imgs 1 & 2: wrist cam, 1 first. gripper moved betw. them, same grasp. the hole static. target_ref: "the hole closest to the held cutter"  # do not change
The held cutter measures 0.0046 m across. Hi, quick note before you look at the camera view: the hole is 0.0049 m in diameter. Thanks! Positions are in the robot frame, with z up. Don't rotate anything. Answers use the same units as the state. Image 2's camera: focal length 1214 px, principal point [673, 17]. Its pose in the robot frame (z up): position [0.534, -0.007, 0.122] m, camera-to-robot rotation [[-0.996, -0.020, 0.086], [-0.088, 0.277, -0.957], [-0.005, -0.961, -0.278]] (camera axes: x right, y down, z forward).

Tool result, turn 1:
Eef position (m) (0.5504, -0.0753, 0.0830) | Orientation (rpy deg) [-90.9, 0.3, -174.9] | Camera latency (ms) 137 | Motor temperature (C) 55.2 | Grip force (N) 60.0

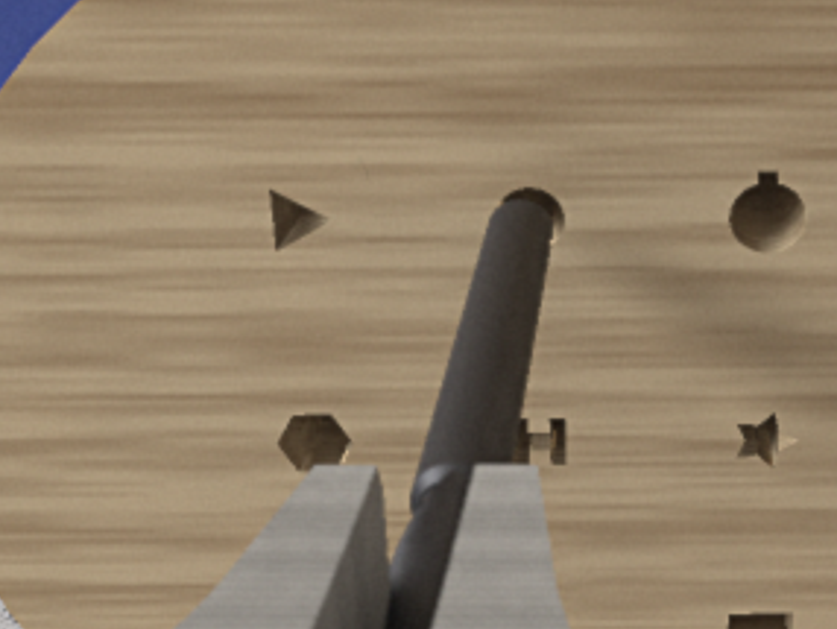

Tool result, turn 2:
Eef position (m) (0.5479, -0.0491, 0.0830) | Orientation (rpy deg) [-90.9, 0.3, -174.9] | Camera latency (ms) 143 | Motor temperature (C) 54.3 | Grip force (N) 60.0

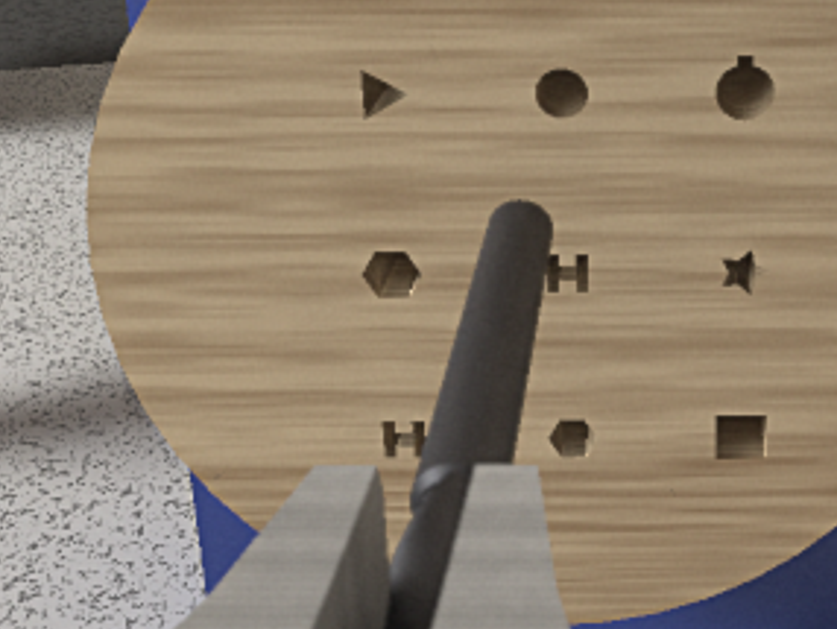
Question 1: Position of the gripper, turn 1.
(0.5504, -0.0753, 0.0830)
